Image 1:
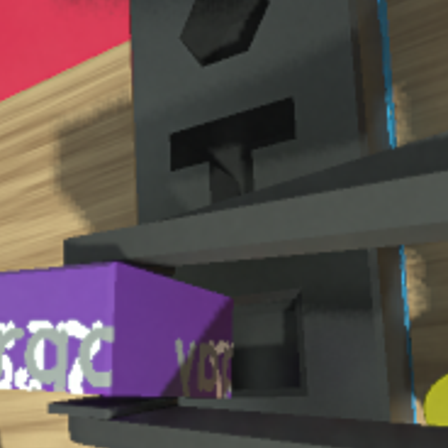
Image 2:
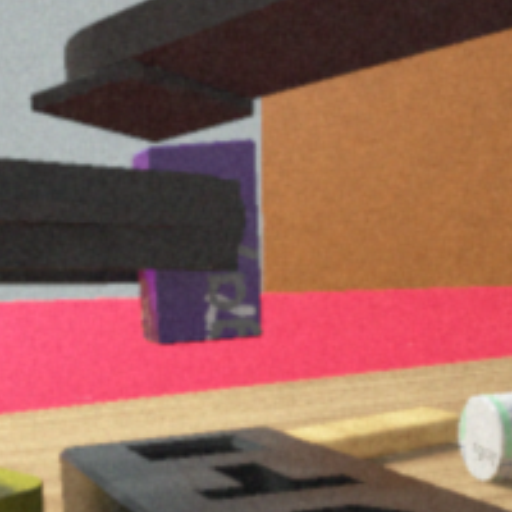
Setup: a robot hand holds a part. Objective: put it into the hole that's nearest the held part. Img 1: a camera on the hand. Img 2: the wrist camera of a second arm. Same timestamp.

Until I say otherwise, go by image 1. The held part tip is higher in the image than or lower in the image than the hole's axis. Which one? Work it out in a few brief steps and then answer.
Tip at [176, 347], hole at [240, 346]
Gap along the axis ≈ 26.1 mm
Pushed straight in, it lands at [226, 355]
Its miss has a component of 11.1 px toward the bottom of the picture
Scale that way ≈ 4.18 px/mm
Offset = 11.1 / 4.18 = 2.7 mm
Answer: Lower
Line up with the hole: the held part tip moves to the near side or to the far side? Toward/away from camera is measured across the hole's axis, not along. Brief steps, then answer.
Image 1: tip at [176, 347], hole at [240, 346]
Image 2: tip at [200, 339], hole at [194, 447]
Let g be the gap along the axis, d the offset away from image 1's camera, and s the offset downward in image 1
s ≈ 2.7 mm
In image 1 it looks 12.6 mm out along the axis: 0.38 g + 0.93 d - 0.02 s = 12.6
In image 2 it looks 26.2 mm out along the axis: 0.98 g + 0.01 d + 0.18 s = 26.2
Solving: g = 26.2 mm, d = 2.9 mm
Answer: Near side
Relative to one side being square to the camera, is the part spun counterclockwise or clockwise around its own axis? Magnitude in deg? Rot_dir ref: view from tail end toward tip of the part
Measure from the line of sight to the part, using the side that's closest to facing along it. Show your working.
Across its tip, its midline runs from [174, 390] to [177, 305]
Square to the camera, that would run from [170, 390] to [182, 305]
So it's rolled about 7° counterclockwise
Answer: Counterclockwise, 7 degrees
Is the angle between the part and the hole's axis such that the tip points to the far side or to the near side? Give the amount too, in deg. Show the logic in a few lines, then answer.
Tip at [176, 347]
30 mm back along its center line: [98, 336]
If it were straight, that would be at [97, 335]
The difference has a component of 0.2 px to the near side
At about 4.71 px/mm, that's 0.2 / 4.71 = 0.0 mm
Its tail end leans asin(0.0 / 30) = 0° that way
Answer: 0 degrees
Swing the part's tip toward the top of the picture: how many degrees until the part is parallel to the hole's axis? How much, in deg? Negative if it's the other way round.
0
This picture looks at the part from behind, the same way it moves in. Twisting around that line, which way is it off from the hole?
Clockwise.
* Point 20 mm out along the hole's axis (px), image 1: [204, 339]
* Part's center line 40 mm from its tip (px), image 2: [192, 171]
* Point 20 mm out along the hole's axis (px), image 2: [190, 366]
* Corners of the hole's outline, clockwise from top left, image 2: [133, 446], [230, 436], [260, 448], [156, 459]
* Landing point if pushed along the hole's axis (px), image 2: [205, 444]
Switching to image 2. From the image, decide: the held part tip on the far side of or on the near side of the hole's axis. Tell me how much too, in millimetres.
Far side, 2.9 mm
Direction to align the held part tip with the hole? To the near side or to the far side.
Near side
